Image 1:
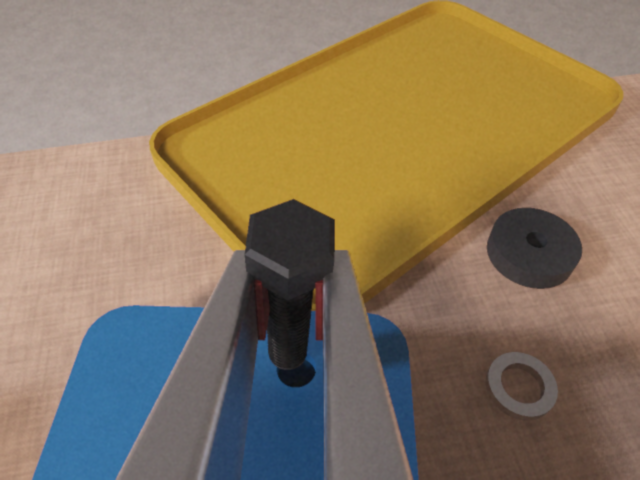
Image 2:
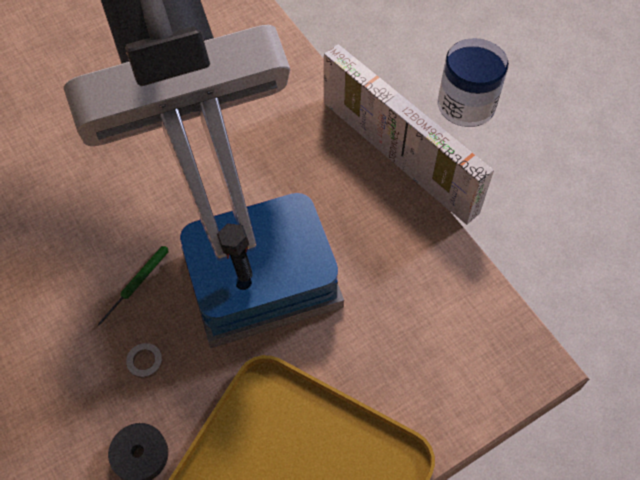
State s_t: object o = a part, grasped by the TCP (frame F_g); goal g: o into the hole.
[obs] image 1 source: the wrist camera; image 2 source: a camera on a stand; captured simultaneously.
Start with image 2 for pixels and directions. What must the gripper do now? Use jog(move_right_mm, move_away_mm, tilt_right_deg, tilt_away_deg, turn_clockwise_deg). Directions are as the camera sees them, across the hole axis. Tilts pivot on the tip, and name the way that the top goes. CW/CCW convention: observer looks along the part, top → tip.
jog(-2.2, -0.3, 4, -1, 0)

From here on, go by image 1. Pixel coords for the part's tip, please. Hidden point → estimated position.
(287, 352)

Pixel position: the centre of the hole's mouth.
(296, 368)

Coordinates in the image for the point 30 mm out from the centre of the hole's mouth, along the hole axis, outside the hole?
(292, 321)

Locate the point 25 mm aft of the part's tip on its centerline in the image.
(288, 311)

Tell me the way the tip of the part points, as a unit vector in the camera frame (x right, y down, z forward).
[-0.06, 0.61, 0.79]

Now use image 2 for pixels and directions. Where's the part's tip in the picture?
(245, 274)

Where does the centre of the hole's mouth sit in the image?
(243, 282)

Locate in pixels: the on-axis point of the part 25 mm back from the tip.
(239, 258)

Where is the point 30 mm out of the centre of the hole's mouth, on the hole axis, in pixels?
(239, 263)

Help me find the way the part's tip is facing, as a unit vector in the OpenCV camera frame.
[0.07, 0.49, 0.87]

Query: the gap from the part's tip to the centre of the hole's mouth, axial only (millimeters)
11.3

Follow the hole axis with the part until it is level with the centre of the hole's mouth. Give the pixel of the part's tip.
(246, 281)

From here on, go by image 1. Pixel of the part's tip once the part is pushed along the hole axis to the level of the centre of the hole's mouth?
(289, 368)

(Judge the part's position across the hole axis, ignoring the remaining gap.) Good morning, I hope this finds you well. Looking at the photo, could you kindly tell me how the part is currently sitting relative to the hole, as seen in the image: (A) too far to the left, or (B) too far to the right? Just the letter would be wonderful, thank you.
A

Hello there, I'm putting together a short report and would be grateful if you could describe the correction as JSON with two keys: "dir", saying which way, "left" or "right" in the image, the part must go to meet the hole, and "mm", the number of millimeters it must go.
{"dir": "right", "mm": 2.2}
